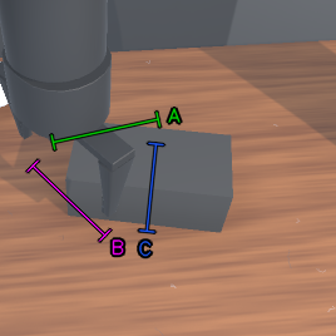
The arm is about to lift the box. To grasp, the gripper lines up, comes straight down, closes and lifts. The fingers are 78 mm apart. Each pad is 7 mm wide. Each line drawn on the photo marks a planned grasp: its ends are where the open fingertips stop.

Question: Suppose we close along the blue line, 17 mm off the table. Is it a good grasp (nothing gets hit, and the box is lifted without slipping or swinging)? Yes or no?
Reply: Yes
